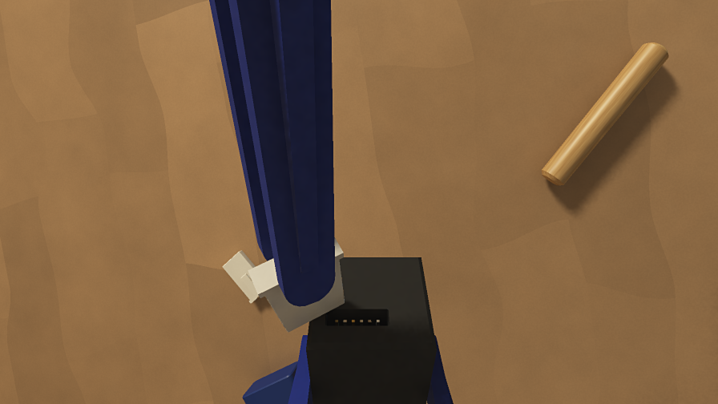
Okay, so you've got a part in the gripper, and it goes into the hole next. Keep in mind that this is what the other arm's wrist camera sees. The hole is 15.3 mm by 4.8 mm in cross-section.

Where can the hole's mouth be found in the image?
(357, 317)

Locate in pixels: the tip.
(313, 309)

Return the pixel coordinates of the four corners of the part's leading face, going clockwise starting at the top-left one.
(280, 316), (337, 287), (345, 303), (287, 333)

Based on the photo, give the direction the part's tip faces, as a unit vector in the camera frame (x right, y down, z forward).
[0.01, 0.53, 0.85]

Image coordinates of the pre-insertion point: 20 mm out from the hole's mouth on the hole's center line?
(357, 257)

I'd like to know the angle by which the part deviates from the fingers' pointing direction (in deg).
26.1

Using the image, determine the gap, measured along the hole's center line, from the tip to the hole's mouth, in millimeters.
2.0

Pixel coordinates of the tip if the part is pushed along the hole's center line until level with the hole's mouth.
(313, 315)

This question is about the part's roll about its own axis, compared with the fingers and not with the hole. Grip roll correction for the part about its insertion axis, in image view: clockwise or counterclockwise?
counterclockwise

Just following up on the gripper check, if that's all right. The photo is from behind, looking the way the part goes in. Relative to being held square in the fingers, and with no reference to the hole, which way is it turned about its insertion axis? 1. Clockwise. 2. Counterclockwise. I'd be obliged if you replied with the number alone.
1

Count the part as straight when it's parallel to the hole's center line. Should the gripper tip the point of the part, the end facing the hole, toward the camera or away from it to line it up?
Toward the camera

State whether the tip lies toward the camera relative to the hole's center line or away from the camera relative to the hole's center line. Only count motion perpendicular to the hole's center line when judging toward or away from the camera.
away

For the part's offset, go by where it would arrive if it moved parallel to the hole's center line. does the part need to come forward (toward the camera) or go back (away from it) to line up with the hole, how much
forward, 1.6 mm

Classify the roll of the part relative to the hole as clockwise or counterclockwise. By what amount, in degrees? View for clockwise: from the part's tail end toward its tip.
28.0° counterclockwise
